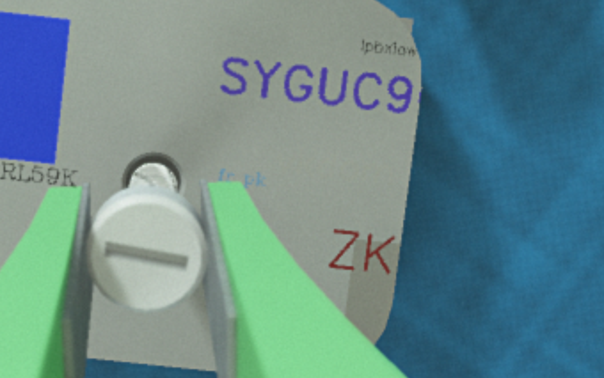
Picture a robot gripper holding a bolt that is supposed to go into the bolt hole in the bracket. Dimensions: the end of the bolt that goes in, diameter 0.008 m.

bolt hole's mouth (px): (153, 183)
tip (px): (153, 186)
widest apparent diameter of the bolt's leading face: 47 px
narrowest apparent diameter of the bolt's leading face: 46 px
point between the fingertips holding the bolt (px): (146, 230)
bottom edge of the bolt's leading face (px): (153, 209)
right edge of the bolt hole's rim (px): (181, 183)
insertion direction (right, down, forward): [-0.01, -0.07, 1.00]
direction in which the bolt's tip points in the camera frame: [0.03, -0.10, 0.99]
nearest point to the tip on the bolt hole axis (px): (154, 189)
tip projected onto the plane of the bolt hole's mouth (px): (153, 180)
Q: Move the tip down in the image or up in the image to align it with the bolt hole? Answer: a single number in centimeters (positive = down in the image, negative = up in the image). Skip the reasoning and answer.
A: 0.06
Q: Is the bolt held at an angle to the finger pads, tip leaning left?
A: no
